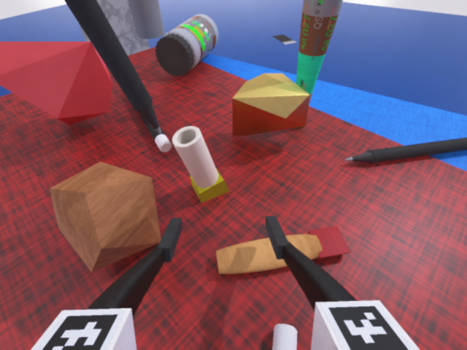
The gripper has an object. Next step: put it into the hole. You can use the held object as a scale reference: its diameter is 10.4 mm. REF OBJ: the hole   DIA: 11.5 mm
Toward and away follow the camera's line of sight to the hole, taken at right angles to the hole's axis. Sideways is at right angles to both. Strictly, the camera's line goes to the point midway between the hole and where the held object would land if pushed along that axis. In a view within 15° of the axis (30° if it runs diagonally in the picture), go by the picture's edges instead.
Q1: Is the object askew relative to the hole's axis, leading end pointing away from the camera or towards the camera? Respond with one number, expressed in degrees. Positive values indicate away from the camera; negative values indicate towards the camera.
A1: -4
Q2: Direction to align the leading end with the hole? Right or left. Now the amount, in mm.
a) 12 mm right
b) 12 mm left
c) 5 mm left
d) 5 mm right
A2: a
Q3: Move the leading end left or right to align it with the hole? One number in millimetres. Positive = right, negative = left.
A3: 12
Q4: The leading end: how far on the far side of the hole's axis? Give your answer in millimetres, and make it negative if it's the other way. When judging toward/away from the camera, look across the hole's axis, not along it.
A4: 9
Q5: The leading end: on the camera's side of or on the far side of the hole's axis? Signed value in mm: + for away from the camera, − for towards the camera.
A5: 9
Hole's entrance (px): (186, 136)
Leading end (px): (161, 134)
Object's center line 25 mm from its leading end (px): (138, 96)
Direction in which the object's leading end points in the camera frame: [0.24, 0.64, 0.73]
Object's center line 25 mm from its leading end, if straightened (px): (139, 97)
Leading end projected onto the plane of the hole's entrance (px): (162, 137)
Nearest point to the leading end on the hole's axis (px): (184, 132)
